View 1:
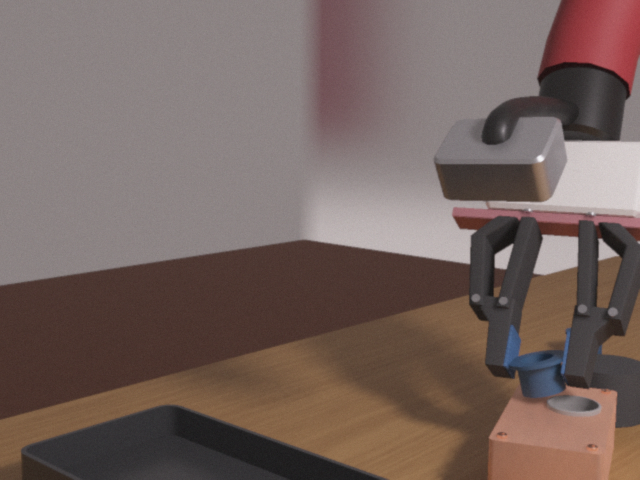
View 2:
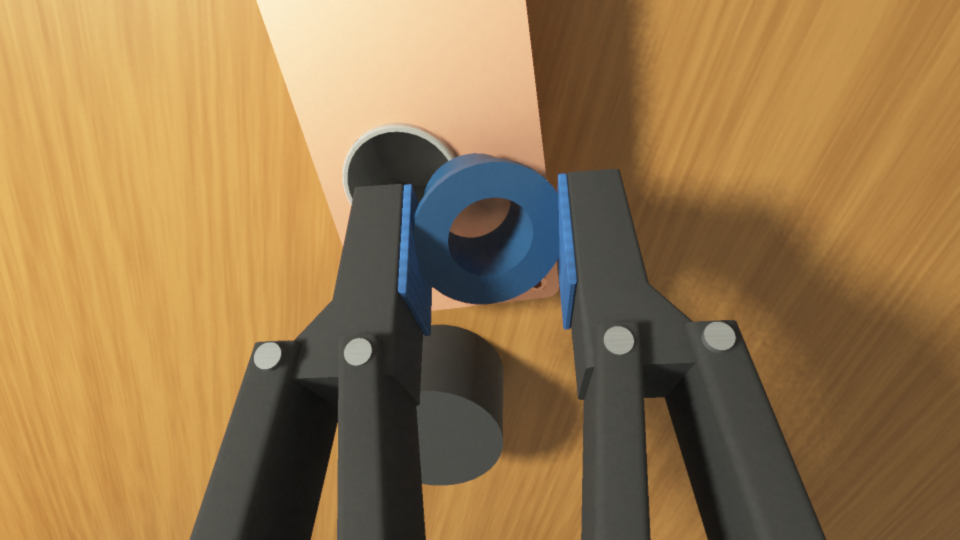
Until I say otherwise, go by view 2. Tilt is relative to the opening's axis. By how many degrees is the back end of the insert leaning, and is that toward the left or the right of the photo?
13°, toward the right.
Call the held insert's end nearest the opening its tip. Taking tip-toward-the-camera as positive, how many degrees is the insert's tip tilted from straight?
-6 degrees
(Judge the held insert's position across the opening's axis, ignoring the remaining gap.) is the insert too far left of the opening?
no
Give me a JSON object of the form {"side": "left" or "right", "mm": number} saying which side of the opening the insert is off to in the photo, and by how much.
{"side": "right", "mm": 16.6}
